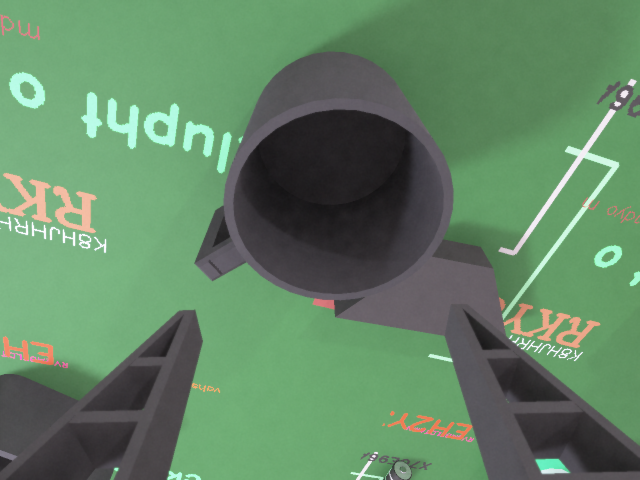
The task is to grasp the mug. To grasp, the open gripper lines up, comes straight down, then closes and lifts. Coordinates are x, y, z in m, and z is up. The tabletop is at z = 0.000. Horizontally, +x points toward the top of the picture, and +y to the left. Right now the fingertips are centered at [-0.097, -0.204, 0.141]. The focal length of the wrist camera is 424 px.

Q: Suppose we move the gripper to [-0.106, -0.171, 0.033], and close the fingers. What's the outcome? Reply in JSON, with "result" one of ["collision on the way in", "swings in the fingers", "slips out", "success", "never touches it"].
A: {"result": "success"}
